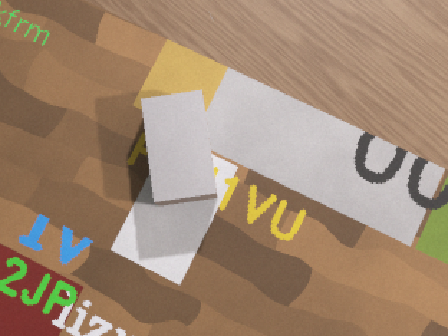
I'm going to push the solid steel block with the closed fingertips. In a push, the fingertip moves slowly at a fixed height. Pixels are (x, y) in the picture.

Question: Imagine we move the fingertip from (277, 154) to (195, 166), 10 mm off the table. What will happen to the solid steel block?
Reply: It slides, and turns clockwise by about 30° (seen from above).
